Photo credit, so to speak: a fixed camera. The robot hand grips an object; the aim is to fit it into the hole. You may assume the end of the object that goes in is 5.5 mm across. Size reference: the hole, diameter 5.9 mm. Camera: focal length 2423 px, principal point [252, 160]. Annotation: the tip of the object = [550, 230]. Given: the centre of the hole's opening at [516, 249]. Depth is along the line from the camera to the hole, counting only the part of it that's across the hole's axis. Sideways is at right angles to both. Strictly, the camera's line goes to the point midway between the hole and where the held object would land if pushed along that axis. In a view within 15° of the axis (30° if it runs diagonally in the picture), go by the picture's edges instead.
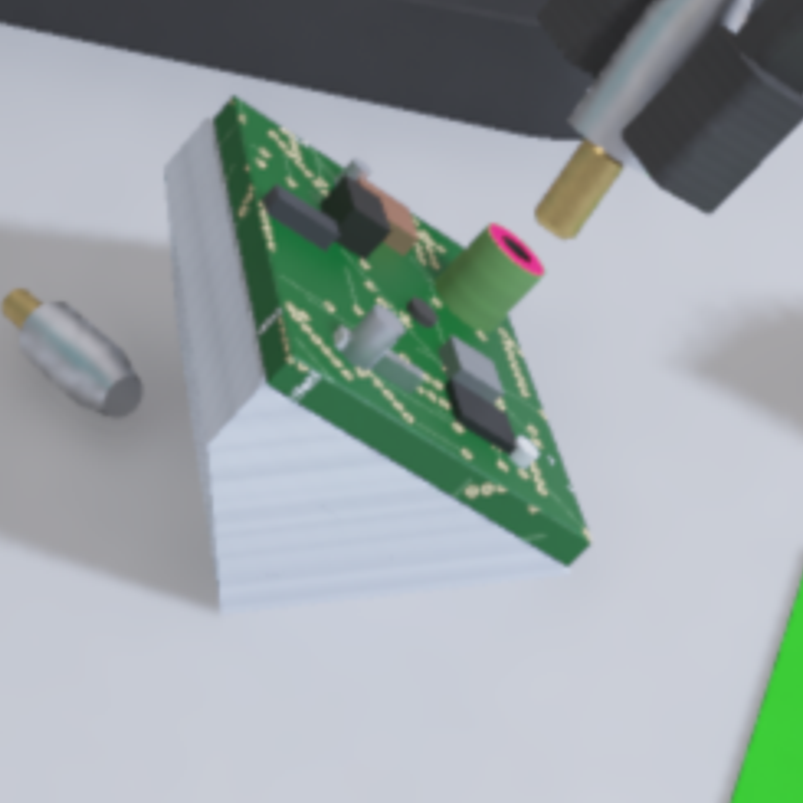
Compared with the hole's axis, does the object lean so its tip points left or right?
Right
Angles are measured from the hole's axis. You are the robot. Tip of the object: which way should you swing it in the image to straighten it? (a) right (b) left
b
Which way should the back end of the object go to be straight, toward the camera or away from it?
Toward the camera, by 8°.
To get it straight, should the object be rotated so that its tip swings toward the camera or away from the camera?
Away from the camera
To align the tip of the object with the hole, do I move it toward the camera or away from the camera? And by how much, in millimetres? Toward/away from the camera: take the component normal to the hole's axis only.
Away, 88.4 mm
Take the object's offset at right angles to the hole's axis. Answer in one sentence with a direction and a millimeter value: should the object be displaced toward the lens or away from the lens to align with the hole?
It should be displaced 88.4 mm away from the lens.
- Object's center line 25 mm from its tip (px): [683, 40]
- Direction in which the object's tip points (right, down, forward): [-0.55, 0.82, 0.18]
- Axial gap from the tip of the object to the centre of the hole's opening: 29.9 mm
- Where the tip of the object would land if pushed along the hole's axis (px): [374, 415]
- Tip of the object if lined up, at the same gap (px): [654, 103]
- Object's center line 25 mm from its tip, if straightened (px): [707, 64]
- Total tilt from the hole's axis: 11 degrees
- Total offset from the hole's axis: 88.4 mm
